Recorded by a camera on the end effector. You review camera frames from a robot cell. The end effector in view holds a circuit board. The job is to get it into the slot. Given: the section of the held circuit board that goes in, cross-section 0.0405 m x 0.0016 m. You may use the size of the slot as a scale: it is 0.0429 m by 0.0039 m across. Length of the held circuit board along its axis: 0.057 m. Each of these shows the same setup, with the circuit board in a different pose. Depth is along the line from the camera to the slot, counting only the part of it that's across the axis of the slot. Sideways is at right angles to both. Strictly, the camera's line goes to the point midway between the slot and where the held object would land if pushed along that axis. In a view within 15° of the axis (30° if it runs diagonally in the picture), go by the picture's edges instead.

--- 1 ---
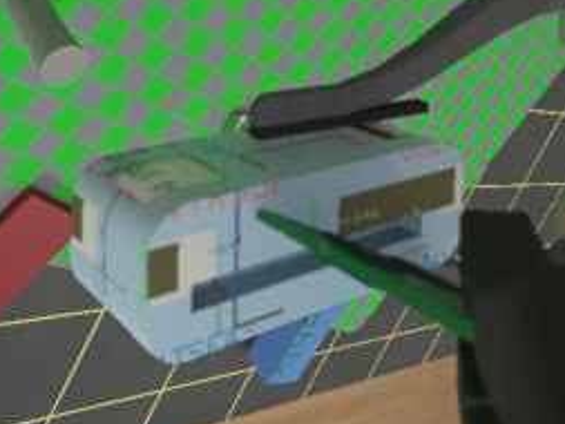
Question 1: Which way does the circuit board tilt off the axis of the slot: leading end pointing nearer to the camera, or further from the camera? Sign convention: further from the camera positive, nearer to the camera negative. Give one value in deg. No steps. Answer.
0
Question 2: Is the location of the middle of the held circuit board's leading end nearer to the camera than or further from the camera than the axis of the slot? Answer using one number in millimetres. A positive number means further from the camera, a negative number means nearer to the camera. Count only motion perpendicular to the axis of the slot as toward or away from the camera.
+5
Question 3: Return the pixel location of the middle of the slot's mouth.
[319, 257]

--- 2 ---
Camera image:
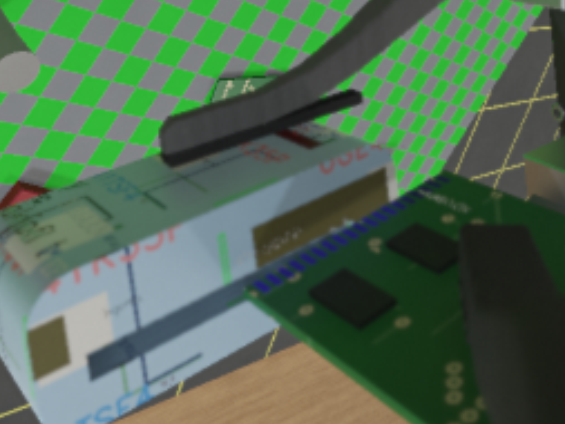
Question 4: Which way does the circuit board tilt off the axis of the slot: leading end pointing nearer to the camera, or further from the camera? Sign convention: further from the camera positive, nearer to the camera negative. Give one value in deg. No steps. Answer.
0
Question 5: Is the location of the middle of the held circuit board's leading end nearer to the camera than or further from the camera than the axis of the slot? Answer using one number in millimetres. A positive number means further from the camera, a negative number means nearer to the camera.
+12
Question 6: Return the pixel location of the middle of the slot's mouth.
[236, 292]

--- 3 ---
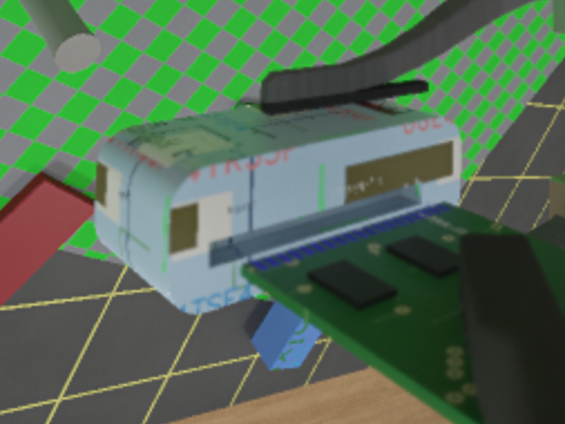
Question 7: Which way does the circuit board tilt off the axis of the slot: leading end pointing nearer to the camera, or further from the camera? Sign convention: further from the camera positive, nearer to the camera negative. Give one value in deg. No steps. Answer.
0
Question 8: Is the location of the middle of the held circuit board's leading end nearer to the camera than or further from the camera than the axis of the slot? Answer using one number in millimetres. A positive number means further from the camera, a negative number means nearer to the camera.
0
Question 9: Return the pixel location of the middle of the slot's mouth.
[326, 221]

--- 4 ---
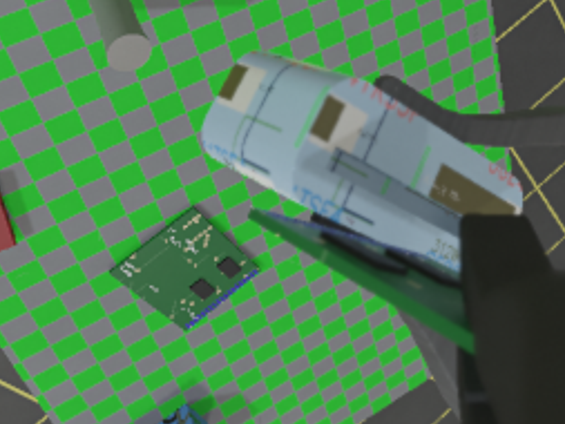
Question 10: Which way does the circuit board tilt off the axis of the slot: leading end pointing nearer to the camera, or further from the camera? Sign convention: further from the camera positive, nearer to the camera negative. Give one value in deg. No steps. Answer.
-3
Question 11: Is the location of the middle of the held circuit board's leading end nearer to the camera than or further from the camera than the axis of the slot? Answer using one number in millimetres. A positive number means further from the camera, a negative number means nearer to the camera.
-15
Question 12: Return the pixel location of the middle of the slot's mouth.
[411, 200]

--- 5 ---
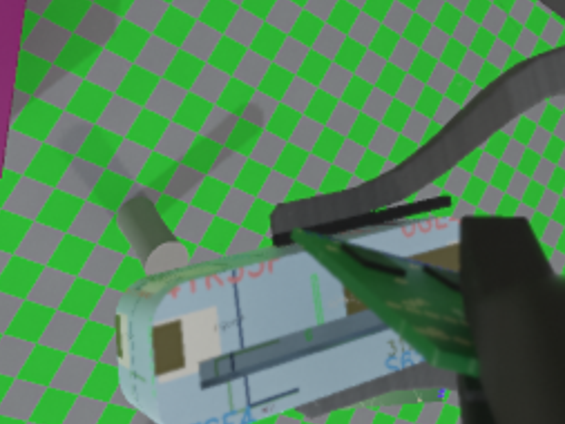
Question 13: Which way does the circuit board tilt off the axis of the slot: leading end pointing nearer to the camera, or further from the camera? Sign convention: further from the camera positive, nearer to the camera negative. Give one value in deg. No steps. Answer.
+5
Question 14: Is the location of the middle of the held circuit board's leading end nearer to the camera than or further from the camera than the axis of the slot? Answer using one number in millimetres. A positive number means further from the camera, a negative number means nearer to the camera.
+8
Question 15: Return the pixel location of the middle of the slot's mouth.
[329, 335]

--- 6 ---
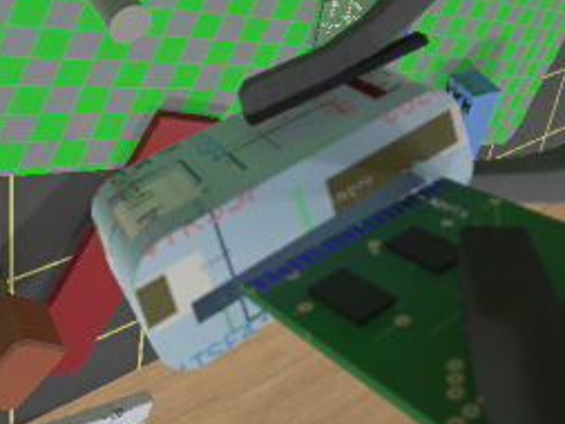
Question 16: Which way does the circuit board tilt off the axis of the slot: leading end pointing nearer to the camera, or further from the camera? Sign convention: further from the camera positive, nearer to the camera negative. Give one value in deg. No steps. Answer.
-4
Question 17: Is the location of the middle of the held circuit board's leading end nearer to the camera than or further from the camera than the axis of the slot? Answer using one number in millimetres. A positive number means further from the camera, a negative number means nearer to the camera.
+2
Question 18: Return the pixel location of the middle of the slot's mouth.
[319, 236]

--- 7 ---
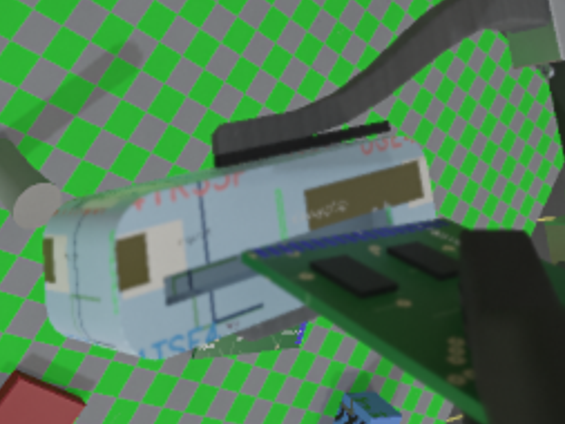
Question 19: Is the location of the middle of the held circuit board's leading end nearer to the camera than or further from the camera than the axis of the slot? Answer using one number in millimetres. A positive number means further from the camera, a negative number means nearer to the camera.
+8
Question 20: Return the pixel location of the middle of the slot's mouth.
[292, 250]

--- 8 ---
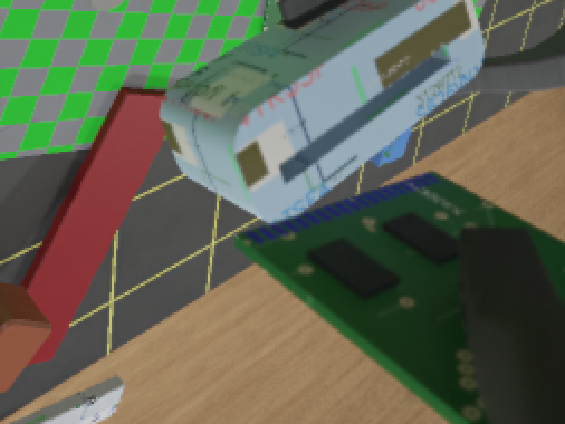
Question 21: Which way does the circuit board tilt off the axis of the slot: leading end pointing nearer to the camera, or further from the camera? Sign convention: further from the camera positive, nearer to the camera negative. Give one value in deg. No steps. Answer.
-8
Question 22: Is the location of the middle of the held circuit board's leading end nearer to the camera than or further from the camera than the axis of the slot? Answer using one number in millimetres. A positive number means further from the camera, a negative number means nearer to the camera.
-12
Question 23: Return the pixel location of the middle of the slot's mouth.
[372, 108]
